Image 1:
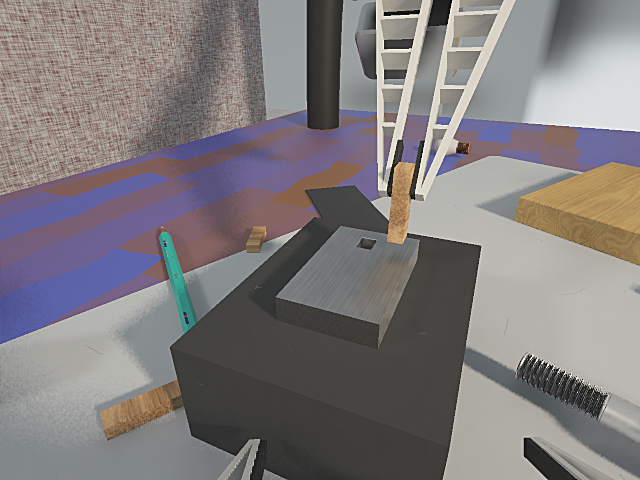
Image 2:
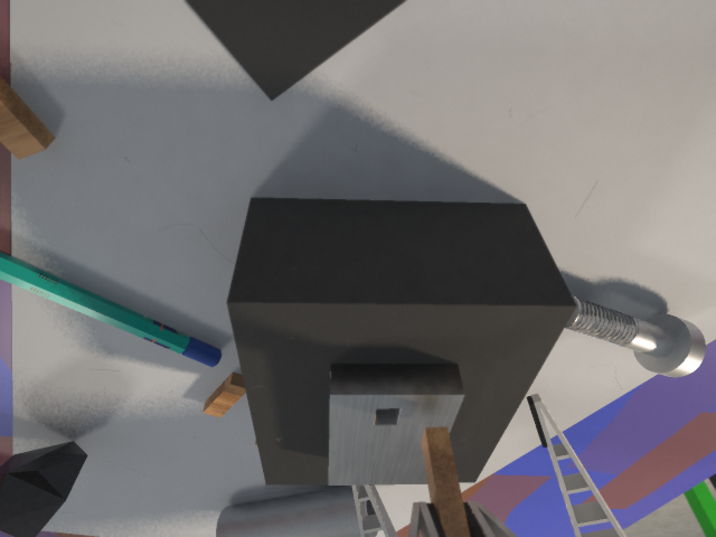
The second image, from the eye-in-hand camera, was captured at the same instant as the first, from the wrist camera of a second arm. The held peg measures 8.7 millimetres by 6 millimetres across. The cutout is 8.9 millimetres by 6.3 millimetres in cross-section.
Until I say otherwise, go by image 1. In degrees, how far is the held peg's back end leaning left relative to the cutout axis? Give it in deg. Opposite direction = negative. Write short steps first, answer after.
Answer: Leading end at (397, 238)
20 mm back along its center line: (402, 189)
If it were straight, that would be at (401, 189)
The difference has a component of 1.1 px right
At about 2.77 px/mm, that's 1.1 / 2.77 = 0.4 mm
Its back end leans asin(0.4 / 20) = 1° that way, so its leading end points left
Answer: -1

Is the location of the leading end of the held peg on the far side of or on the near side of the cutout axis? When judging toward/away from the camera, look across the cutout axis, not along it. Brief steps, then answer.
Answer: Image 1: leading end at (397, 238), cutout at (366, 243)
Image 2: leading end at (434, 434), cutout at (387, 417)
Let g be the gap along the axis, d the offset away from image 1's camera, and s the offset to the right in image 1
s ≈ 11.9 mm
In image 1 it looks 2.6 mm out along the axis: 0.89 g + 0.46 d - 0.02 s = 2.6
In image 2 it looks 5.4 mm out along the axis: 0.88 g - 0.46 d - 0.05 s = 5.4
Solving: g = 5.0 mm, d = -3.5 mm
Answer: Near side

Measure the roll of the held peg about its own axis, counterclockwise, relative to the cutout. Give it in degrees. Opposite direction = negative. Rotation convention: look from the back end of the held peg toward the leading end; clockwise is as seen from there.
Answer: 2
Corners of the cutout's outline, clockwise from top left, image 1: (362, 237), (377, 240), (370, 249), (355, 246)
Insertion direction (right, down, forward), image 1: [0.01, 0.89, 0.46]
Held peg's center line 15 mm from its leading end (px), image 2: (444, 492)
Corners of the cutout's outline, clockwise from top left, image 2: (377, 409), (400, 408), (396, 425), (374, 425)
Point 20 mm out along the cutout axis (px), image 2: (393, 493)
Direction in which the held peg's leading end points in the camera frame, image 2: [-0.05, -0.69, 0.72]
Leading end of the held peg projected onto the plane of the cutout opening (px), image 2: (431, 417)
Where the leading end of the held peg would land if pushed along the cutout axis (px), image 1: (396, 249)
